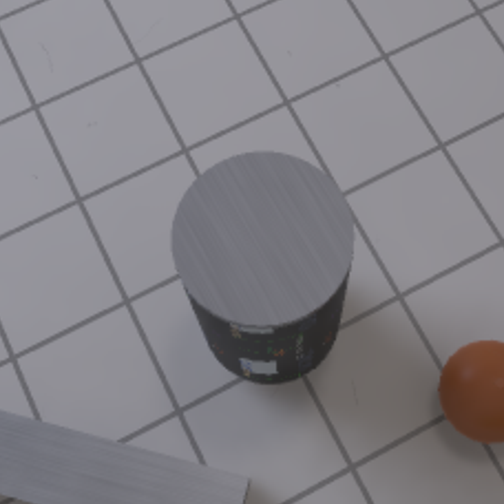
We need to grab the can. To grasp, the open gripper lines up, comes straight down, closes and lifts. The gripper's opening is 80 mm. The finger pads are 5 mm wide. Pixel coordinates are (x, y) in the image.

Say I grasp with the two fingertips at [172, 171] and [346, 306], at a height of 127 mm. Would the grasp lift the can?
No
